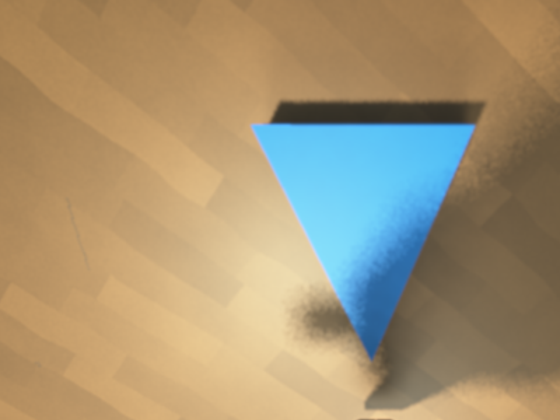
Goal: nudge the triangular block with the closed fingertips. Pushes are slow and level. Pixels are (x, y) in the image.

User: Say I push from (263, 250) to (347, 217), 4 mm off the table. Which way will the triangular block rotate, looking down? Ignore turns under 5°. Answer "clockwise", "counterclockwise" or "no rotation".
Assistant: no rotation
